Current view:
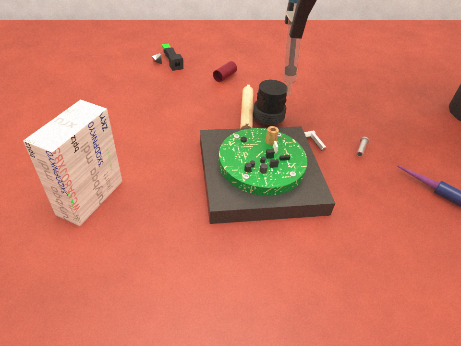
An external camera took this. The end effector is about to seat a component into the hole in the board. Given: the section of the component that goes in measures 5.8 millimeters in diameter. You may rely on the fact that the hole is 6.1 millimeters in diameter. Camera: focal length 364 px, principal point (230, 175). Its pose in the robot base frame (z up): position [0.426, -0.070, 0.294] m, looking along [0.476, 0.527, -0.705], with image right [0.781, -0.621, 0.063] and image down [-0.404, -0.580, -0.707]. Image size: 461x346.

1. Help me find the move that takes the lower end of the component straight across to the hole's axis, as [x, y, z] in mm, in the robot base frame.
[-27.1, -10.2, 0.0]
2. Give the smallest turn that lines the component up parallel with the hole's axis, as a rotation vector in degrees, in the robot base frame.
[3, 4, 0]
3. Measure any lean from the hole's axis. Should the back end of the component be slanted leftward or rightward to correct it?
It should be slanted rightward.
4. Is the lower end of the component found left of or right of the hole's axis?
right
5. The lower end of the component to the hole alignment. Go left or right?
left
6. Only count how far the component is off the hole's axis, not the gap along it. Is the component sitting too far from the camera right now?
Yes
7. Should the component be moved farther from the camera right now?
No
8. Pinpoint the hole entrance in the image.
(273, 129)
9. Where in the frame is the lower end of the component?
(288, 94)
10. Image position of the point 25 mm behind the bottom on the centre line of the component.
(290, 74)
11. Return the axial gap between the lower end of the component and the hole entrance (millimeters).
29.5
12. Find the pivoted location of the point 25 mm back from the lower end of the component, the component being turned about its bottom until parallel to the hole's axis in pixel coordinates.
(292, 74)
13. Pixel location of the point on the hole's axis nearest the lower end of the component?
(277, 107)
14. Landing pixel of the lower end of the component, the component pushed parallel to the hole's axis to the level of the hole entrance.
(283, 116)
